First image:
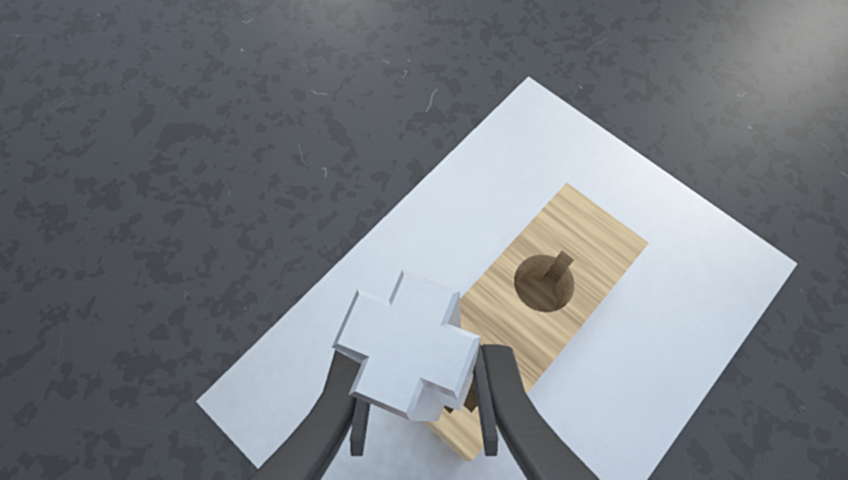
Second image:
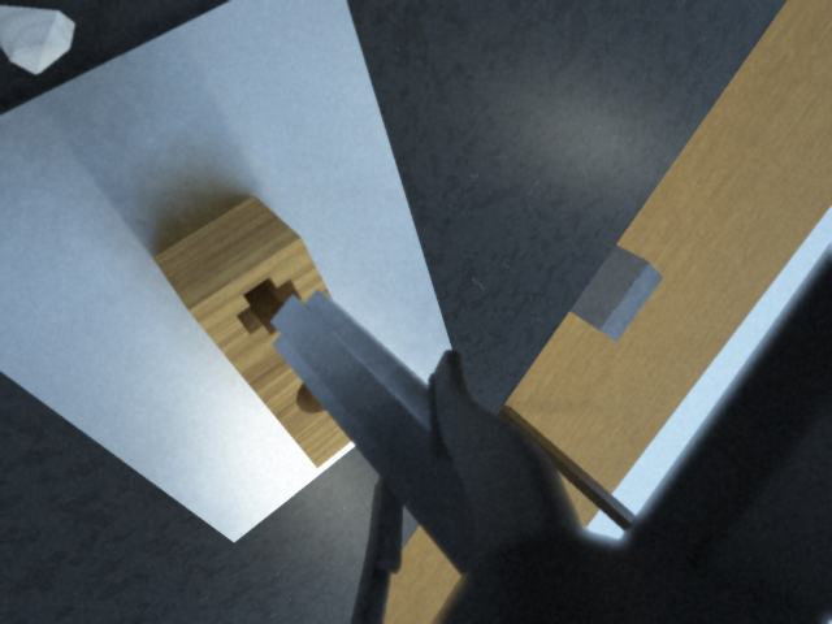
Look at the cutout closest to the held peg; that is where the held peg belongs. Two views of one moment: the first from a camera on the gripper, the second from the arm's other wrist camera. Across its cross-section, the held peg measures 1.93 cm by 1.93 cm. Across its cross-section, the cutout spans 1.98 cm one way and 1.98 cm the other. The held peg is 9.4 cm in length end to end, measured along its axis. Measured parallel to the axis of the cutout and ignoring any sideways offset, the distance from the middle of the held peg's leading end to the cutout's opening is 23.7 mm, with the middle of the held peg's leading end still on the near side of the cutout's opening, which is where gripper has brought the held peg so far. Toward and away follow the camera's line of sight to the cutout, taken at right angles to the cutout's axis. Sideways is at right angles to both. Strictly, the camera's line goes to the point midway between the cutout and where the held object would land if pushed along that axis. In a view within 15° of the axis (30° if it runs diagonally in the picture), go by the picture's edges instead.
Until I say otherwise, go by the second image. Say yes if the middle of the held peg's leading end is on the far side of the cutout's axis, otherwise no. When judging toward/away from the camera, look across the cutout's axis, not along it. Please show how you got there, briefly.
Tip at (304, 322), cutout at (270, 307)
Gap along the axis ≈ 23.7 mm
Pushed straight in, it lands at (268, 282)
Its miss has a component of 20.4 px to the near side
Scale that way ≈ 2.55 px/mm
Offset = 20.4 / 2.55 = 8.0 mm
=> no

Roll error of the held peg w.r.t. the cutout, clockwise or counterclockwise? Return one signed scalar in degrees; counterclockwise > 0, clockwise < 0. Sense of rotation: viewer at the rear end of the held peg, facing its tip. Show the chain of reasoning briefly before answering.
Across its tip, its midline runs from (284, 347) to (325, 297)
Matched to the cutout, that would run from (277, 341) to (330, 304)
So it's rolled about 20° counterclockwise
=> 20

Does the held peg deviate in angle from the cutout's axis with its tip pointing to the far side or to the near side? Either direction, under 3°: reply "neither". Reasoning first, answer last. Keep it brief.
If it were straight, the held peg would be seen about 44° from end-on
It's seen about 38° from end-on
Its rear end leans 44 - 38 = 6° to the near side, so its tip points to the far side
=> far side

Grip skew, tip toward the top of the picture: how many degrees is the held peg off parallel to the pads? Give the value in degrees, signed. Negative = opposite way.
-4

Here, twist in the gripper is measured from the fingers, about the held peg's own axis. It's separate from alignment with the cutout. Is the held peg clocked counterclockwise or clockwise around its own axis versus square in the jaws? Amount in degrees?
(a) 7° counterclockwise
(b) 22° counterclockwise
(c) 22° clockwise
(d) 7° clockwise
c
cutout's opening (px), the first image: (458, 381)
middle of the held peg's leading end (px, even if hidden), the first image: (435, 384)
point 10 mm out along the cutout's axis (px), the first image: (460, 377)
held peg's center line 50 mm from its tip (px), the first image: (425, 369)
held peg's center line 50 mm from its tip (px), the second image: (405, 427)
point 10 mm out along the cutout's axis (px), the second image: (284, 323)
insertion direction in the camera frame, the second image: [-0.59, -0.50, 0.63]
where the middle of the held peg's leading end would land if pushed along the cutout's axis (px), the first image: (434, 393)

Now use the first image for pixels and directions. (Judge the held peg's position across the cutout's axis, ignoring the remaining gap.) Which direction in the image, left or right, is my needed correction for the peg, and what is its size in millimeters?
Right, 8.2 mm

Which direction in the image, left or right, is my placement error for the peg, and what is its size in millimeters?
Left, 8.2 mm
